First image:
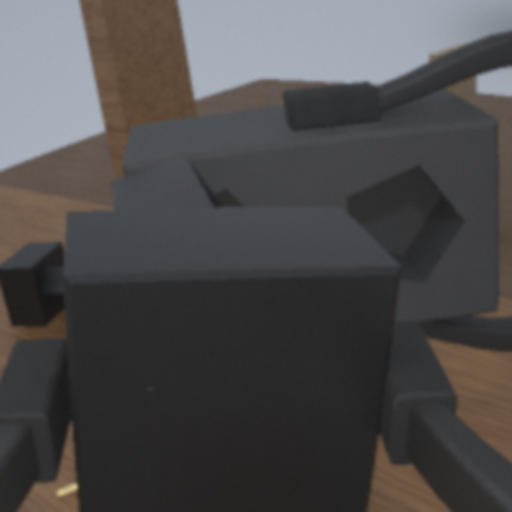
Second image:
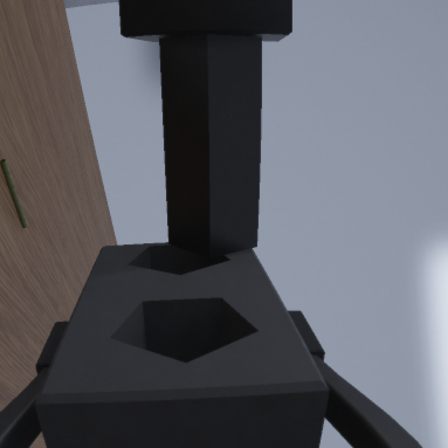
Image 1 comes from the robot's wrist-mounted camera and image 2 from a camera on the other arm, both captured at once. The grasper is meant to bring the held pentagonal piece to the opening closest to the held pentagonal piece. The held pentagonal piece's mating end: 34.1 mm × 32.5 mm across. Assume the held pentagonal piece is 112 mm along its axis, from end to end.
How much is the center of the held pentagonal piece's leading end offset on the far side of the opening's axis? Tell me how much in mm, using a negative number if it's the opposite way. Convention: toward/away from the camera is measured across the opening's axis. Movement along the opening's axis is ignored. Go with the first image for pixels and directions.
-13
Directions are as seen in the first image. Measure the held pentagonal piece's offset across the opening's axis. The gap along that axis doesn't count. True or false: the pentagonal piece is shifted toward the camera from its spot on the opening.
True
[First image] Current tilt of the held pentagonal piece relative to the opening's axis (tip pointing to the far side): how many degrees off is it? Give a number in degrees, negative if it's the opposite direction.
1
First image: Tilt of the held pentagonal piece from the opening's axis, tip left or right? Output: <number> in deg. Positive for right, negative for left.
-6
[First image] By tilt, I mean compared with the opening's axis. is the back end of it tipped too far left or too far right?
right
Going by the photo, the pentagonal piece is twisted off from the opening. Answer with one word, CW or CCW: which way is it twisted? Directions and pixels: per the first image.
CW
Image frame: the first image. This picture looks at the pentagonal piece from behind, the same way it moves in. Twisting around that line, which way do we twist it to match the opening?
Counterclockwise.
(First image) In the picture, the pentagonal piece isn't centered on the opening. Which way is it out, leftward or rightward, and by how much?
Leftward, 13 mm
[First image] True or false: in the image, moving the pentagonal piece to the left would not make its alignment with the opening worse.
False
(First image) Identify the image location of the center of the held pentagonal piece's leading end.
(165, 216)
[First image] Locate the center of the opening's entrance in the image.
(213, 253)
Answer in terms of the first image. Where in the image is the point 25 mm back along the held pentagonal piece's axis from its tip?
(174, 244)
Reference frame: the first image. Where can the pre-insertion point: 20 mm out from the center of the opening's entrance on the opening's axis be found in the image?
(216, 279)
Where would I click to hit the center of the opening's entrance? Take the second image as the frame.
(178, 256)
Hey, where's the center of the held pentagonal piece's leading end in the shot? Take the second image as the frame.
(213, 239)
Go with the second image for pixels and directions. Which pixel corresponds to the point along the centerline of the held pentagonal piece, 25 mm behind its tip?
(213, 178)
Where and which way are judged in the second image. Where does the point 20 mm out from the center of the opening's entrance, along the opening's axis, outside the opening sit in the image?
(176, 204)
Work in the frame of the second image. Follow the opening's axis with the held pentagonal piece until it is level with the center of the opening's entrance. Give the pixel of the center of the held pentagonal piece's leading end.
(213, 246)
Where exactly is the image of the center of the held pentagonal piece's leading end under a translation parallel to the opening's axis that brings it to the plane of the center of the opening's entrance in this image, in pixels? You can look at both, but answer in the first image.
(165, 213)
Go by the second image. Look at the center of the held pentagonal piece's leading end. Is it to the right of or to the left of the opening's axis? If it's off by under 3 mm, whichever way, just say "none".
Right
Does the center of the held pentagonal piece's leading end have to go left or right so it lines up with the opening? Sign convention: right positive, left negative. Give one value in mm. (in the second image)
-13
